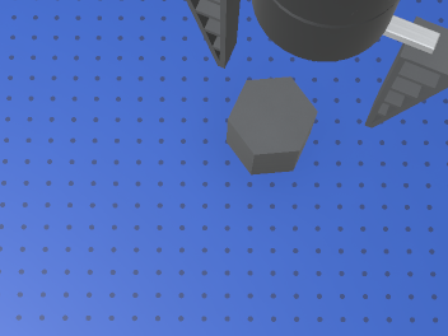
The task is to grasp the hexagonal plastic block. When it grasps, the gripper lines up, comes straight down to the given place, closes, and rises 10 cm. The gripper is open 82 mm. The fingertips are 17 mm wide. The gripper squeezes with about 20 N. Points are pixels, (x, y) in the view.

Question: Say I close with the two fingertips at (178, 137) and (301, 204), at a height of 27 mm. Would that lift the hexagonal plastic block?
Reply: No
